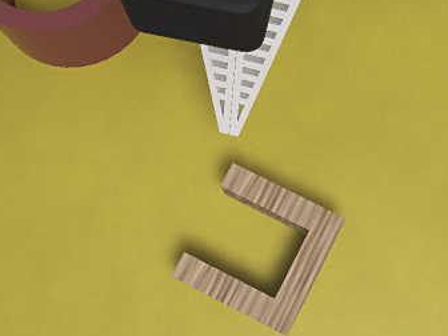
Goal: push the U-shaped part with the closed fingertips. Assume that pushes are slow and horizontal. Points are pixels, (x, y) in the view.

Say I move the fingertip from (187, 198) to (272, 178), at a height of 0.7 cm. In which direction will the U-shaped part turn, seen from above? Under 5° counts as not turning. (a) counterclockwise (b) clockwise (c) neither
b
